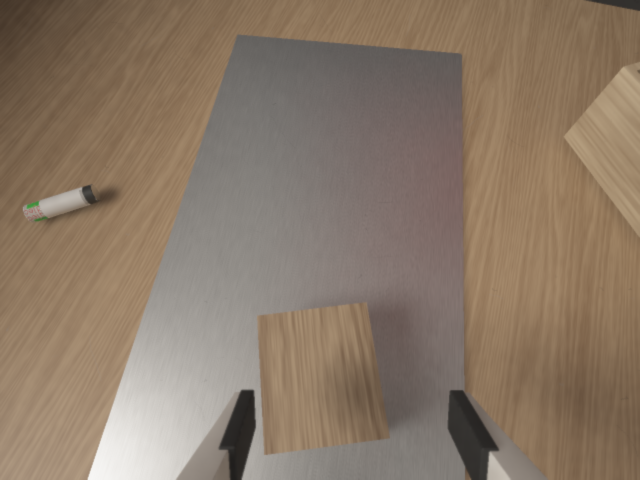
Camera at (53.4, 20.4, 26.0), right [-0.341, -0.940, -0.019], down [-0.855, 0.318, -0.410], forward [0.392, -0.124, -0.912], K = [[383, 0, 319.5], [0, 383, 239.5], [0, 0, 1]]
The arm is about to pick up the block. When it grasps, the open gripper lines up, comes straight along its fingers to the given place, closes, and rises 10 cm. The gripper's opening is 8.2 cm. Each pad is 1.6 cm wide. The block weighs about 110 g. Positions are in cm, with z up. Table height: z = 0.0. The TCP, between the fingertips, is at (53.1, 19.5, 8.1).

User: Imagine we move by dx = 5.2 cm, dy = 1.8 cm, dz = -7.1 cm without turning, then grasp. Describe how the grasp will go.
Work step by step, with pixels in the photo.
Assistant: Open fingertips: (225, 337) and (352, 337)
Their height above the table: 1.0 cm
Way in: a finger hits the block at (358, 384).
Answer: A finger hits the block on the way in.
